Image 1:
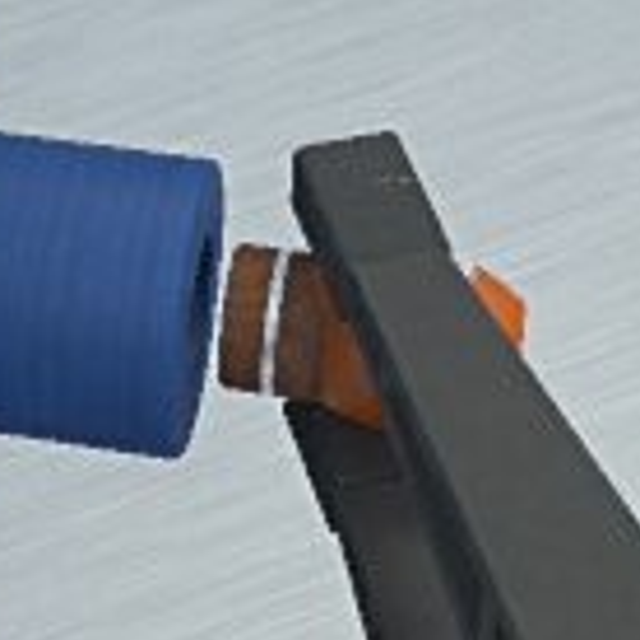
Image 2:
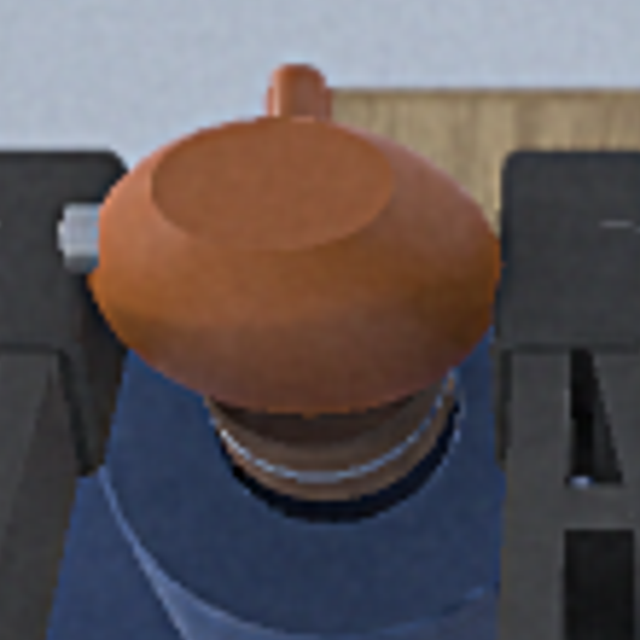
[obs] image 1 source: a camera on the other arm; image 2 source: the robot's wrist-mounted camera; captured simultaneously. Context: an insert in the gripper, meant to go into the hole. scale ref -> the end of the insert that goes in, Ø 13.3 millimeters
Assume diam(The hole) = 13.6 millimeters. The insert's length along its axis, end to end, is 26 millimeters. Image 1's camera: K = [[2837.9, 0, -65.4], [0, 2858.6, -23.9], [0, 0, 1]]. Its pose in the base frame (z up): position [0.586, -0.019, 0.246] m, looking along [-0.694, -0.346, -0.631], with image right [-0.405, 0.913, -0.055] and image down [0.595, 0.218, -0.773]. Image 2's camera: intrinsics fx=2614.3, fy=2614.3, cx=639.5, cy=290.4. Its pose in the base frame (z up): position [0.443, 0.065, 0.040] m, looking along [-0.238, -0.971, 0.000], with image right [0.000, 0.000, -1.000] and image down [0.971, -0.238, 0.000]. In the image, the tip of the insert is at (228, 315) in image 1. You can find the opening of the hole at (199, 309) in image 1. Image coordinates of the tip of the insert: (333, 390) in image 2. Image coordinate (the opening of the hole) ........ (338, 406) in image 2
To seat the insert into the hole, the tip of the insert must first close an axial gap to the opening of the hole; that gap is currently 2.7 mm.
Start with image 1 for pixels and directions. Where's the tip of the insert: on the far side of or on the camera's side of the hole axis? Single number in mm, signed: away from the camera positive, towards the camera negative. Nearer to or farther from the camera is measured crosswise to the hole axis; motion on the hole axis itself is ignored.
-0.1

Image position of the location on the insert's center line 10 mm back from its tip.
(338, 330)

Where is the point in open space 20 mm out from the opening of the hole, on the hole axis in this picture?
(419, 340)

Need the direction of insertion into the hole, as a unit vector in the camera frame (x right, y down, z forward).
[-0.97, -0.11, 0.22]

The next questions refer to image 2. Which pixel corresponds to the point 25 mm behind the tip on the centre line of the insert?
(275, 195)

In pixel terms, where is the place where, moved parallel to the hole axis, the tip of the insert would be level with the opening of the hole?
(338, 408)

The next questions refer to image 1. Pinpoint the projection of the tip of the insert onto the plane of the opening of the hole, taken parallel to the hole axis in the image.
(199, 310)
